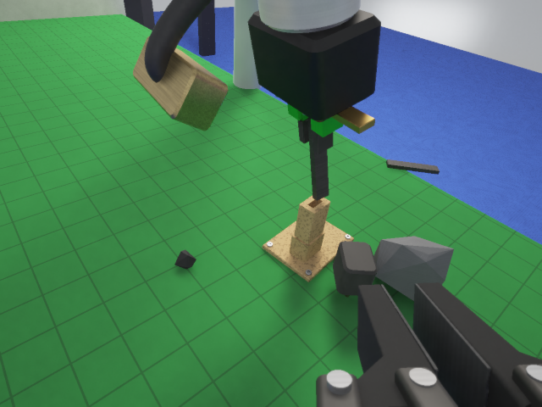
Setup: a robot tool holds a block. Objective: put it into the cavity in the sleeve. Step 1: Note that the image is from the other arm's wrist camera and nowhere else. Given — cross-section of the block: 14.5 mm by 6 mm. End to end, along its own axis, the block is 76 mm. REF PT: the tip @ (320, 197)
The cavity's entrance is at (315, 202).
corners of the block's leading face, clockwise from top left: (314, 199), (324, 194), (327, 195), (317, 200)
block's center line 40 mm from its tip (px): (318, 157)
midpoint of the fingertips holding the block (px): (316, 143)
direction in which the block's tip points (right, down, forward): [0.11, 0.87, 0.47]
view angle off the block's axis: 62°
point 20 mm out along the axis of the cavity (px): (318, 185)
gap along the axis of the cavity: 5.2 mm
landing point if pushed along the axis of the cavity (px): (319, 201)

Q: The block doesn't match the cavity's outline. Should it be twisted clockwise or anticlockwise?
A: anticlockwise

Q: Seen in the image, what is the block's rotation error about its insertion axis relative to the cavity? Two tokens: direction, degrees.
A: clockwise 14

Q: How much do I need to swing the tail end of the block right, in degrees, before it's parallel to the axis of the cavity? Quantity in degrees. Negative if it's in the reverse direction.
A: 14

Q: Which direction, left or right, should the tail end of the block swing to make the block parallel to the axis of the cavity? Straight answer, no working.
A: right

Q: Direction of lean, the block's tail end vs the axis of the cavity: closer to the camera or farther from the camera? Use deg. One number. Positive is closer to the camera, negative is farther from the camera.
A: -8

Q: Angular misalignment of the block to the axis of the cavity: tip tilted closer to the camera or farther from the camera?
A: closer
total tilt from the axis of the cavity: 16°
